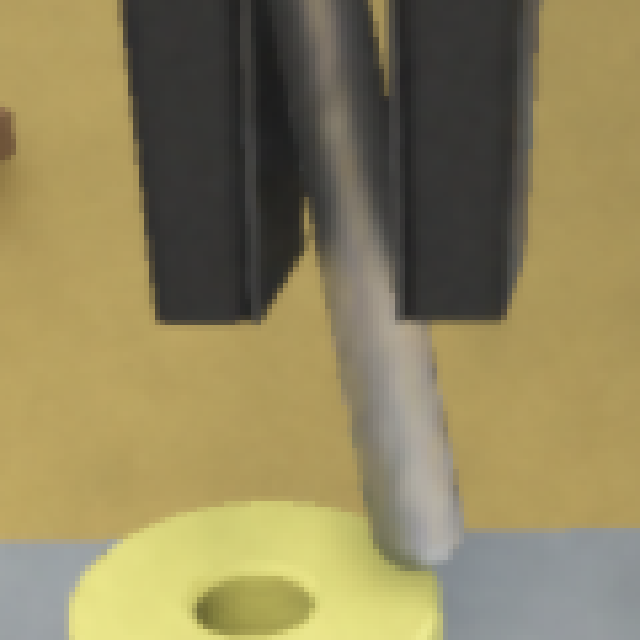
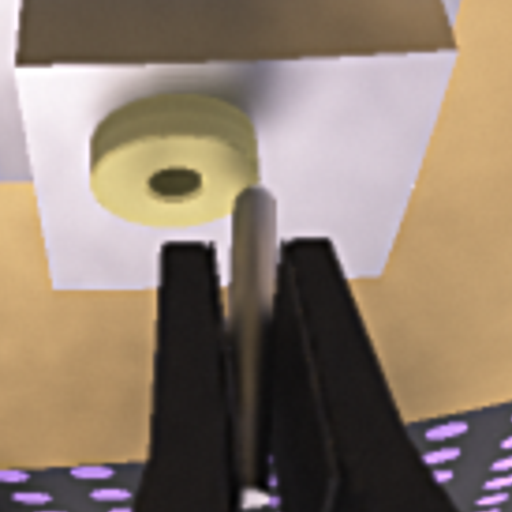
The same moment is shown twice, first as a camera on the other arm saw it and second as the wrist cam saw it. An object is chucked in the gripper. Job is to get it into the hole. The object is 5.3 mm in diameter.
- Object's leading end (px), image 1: [423, 564]
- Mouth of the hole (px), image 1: [253, 598]
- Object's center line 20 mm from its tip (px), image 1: [363, 241]
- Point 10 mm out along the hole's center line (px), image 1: [241, 446]
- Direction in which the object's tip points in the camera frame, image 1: [0.14, 0.83, 0.55]
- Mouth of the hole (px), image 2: [175, 185]
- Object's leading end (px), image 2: [255, 190]
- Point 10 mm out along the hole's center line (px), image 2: [178, 256]
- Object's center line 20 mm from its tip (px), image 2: [250, 333]
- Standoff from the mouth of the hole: 2 mm
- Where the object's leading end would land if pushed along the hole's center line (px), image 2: [254, 179]
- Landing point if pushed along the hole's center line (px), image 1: [424, 587]

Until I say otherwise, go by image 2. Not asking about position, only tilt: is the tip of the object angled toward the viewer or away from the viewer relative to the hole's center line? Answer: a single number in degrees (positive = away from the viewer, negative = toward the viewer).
+5

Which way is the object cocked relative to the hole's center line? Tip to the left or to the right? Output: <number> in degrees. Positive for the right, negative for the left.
+6

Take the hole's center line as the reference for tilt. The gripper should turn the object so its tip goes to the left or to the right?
So the tip goes to the left.
